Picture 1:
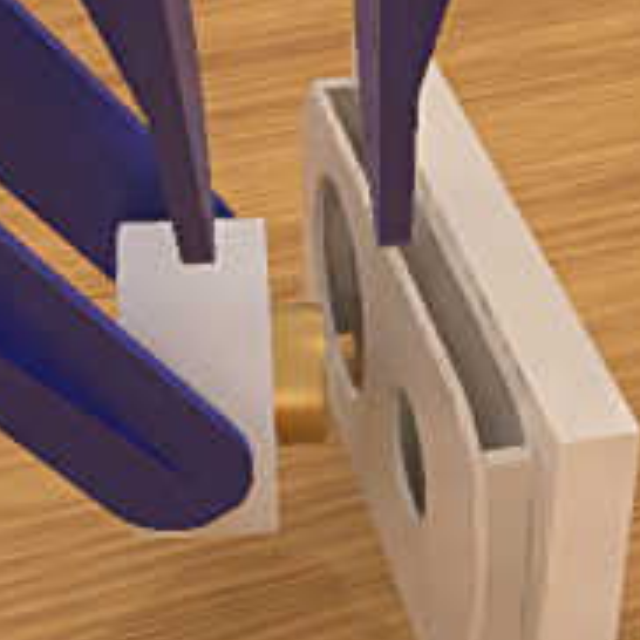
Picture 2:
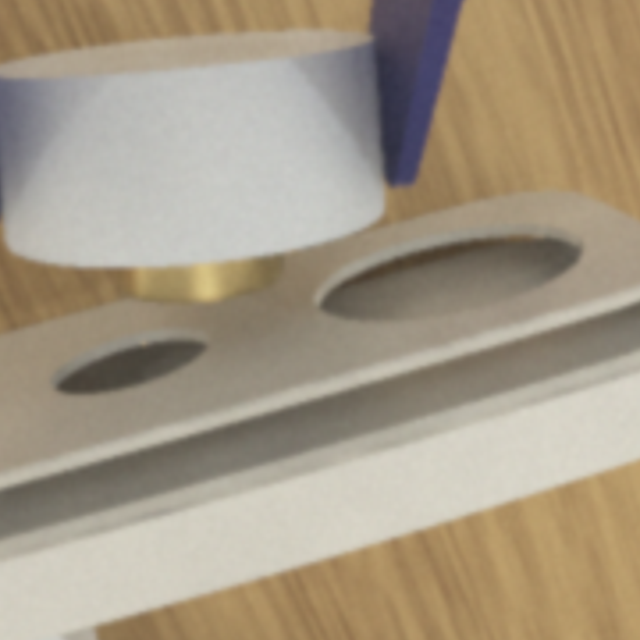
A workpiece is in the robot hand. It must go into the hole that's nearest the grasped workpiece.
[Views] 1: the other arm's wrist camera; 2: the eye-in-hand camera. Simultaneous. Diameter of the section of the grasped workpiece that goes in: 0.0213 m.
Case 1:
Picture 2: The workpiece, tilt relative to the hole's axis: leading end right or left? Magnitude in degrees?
9° left
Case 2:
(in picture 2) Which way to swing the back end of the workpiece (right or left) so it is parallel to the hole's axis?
left
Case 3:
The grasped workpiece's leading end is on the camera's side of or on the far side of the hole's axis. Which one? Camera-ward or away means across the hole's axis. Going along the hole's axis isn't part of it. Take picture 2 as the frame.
camera's side
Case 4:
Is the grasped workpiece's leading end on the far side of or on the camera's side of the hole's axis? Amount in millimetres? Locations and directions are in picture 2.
8 mm to the camera's side
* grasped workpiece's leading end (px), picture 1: (323, 373)
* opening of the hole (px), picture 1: (406, 453)
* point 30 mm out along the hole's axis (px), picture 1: (207, 484)
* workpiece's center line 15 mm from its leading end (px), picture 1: (222, 378)
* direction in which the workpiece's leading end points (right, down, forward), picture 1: [0.99, -0.05, 0.09]
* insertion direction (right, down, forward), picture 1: [0.96, -0.14, 0.22]
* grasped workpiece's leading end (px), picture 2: (200, 281)
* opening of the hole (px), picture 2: (129, 360)
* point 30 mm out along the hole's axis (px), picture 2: (68, 143)
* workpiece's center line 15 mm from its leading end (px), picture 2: (189, 162)
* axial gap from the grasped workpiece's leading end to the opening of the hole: 10 mm
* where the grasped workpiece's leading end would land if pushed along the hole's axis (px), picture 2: (220, 354)
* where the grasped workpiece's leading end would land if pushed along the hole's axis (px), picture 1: (388, 364)
